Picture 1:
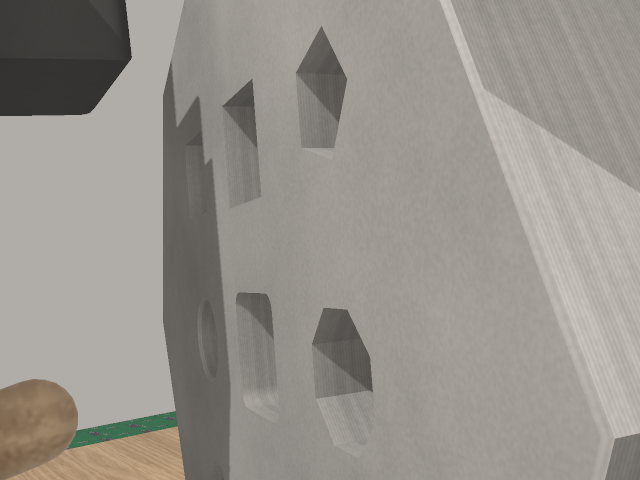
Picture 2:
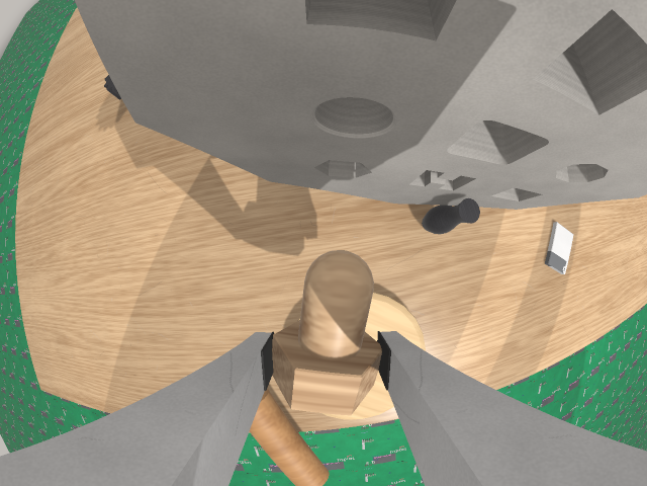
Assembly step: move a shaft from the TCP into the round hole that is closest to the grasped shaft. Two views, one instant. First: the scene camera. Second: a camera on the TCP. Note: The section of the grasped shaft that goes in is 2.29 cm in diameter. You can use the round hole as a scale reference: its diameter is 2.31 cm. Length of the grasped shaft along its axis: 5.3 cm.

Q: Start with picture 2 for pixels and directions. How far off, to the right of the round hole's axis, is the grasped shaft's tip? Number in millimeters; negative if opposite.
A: 0
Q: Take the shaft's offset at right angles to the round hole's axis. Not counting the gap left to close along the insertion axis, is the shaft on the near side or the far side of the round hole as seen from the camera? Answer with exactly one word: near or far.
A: far
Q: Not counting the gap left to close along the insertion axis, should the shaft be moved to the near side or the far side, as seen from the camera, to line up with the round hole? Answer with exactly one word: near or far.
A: near
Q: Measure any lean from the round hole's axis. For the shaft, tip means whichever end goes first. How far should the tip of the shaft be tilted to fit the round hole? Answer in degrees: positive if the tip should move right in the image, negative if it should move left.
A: -4°
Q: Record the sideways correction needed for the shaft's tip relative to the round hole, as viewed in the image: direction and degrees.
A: Left, 4°
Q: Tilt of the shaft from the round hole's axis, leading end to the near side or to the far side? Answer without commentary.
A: Near side
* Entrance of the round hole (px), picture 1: (207, 339)
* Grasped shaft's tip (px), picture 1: (75, 405)
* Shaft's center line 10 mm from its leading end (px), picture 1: (38, 420)
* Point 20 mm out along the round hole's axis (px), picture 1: (138, 347)
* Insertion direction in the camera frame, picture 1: [0.92, -0.06, 0.39]
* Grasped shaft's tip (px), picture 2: (344, 251)
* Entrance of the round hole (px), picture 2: (353, 120)
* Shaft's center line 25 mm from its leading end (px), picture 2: (333, 321)
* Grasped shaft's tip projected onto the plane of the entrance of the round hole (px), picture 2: (351, 139)
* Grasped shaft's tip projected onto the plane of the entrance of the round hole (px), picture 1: (211, 386)
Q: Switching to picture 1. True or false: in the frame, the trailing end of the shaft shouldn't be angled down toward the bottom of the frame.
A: True
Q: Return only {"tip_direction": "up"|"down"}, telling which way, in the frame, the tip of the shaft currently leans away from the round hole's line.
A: {"tip_direction": "up"}
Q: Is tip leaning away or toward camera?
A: toward
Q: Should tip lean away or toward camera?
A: away
